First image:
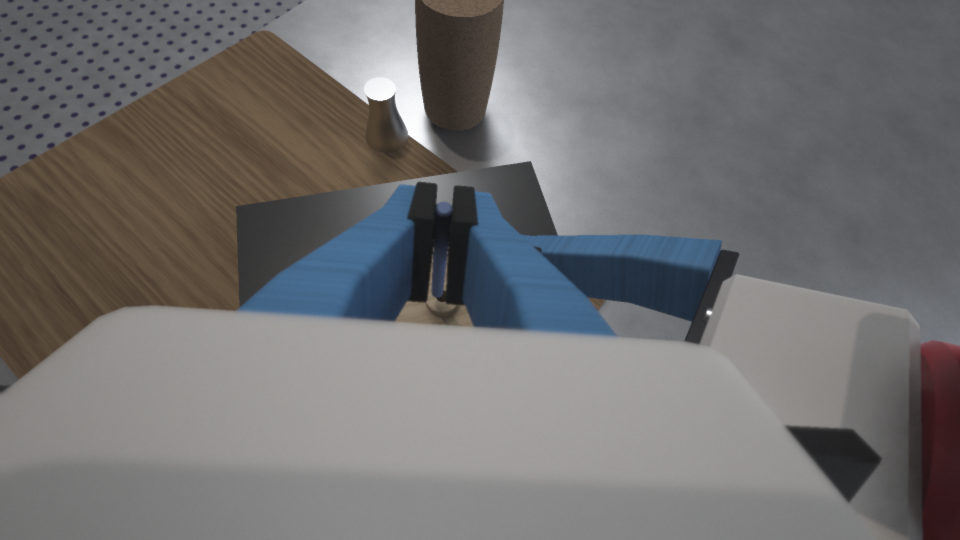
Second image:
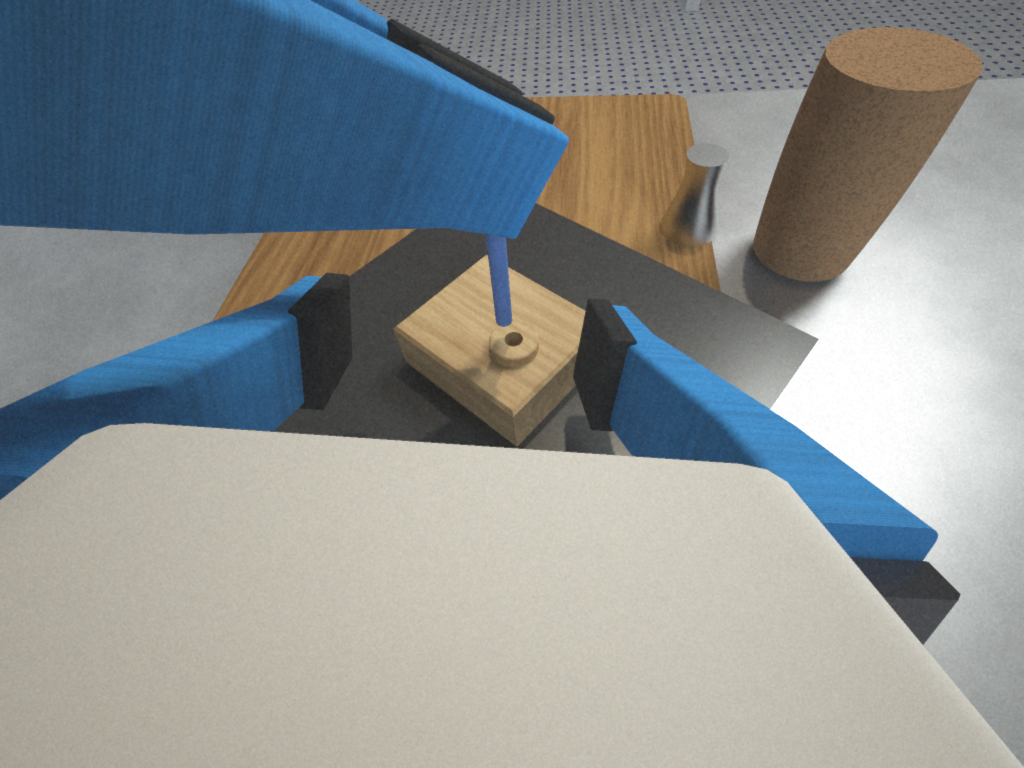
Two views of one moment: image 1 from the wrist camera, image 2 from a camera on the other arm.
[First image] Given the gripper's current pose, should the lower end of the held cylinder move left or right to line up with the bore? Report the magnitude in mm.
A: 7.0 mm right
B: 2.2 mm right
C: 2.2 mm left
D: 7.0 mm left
B
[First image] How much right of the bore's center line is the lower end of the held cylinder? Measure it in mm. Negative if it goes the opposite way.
-2.2
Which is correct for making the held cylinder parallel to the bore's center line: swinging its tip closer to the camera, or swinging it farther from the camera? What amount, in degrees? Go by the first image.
0°
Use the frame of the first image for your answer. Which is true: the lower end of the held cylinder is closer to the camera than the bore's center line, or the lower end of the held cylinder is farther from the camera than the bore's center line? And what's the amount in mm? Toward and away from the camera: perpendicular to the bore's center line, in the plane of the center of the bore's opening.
1.3 mm closer
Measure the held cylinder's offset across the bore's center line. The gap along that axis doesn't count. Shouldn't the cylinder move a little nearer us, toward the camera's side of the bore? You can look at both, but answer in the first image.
No
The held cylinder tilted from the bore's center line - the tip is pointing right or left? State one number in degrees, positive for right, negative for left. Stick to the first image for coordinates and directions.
-2
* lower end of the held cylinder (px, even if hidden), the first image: (437, 292)
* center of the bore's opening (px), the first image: (442, 296)
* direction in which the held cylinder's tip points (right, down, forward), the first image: [-0.12, 0.41, 0.90]
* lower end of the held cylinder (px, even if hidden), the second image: (504, 321)
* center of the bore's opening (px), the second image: (513, 339)
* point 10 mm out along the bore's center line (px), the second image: (511, 317)
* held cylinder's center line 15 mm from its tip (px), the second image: (500, 286)
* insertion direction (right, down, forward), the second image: [0.07, 0.57, 0.82]
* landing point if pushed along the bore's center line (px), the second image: (506, 336)
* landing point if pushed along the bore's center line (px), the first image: (437, 298)
